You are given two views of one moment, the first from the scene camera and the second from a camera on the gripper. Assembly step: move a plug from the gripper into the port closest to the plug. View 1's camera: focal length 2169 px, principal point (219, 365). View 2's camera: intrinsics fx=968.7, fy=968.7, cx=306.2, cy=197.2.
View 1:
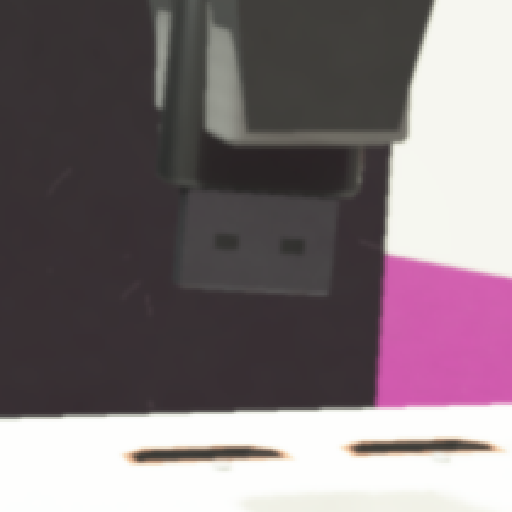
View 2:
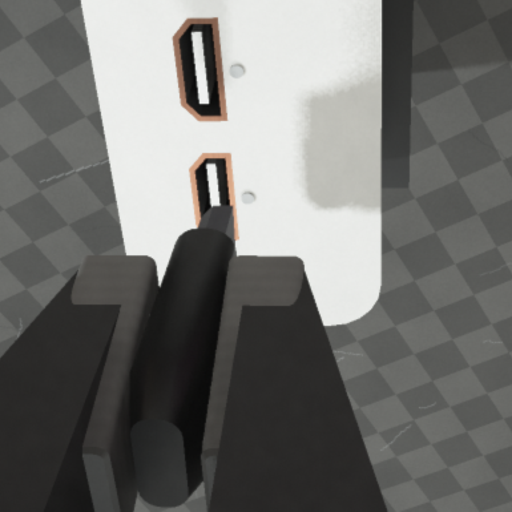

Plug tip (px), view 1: (247, 288)
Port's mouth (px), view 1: (204, 454)
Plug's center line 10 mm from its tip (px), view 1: (258, 177)
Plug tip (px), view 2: (219, 248)
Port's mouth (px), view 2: (213, 197)
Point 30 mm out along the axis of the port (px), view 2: (186, 329)
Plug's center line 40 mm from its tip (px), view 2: (160, 463)
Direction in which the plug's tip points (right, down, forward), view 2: [0.07, -0.50, 0.86]
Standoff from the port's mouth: 16.1 mm
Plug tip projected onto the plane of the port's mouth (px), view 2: (231, 184)
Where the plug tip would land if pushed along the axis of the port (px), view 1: (239, 461)
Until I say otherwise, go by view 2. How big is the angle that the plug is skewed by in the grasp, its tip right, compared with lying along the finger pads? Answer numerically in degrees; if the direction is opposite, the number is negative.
3
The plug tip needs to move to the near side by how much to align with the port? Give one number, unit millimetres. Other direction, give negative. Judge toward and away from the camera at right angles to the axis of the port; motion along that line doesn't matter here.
-3.1
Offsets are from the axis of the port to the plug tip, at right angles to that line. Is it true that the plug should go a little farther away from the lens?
Yes
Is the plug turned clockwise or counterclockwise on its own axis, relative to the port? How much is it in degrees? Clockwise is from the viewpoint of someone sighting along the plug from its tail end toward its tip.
Clockwise, 1°
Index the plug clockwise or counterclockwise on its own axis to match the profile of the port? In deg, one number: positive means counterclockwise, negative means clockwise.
1
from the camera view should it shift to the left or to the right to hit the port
to the left
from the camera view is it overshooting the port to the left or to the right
to the right
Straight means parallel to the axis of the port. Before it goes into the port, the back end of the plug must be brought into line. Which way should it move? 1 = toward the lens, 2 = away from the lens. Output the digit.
2
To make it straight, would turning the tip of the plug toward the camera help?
Yes
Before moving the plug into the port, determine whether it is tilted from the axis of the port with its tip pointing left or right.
Right
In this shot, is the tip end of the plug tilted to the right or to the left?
It's tilted to the right.
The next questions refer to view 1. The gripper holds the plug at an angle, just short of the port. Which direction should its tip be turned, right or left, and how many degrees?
Right, 3 degrees
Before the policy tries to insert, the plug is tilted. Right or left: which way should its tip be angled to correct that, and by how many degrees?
Right, 3 degrees
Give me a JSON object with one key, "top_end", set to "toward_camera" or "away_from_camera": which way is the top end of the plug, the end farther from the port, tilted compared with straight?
{"top_end": "away_from_camera"}
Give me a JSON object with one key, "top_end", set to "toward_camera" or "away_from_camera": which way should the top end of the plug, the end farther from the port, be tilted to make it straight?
{"top_end": "toward_camera"}
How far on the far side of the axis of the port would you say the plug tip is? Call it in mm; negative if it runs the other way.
-2.0
